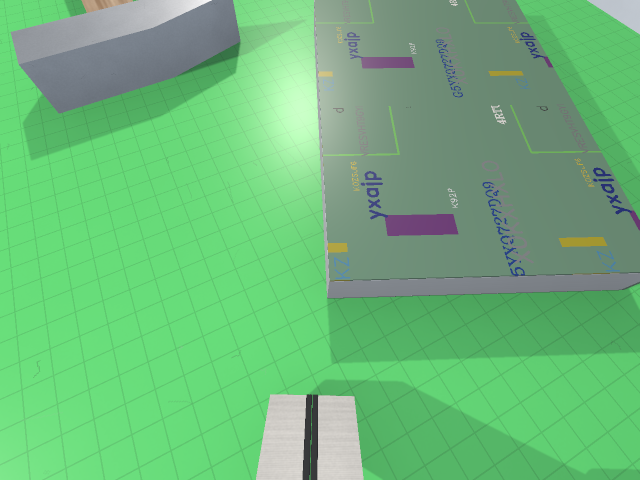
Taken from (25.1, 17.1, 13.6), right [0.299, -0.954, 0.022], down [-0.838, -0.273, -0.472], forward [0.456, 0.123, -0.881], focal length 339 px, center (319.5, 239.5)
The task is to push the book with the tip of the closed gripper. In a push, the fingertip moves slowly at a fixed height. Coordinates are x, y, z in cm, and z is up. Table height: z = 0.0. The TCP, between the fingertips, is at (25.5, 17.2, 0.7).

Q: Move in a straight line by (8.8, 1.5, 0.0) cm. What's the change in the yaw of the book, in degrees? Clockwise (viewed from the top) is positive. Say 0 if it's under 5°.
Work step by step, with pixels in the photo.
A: The push goes from (311, 407) to (340, 194).
In the photo, it goes mostly up.
The center of mass is at (440, 116). Projected to the push's height, it's at (438, 121).
The push's line passes left of the center of mass.
Pushing up, left of the center of mass, turns it clockwise.
Answer: 10
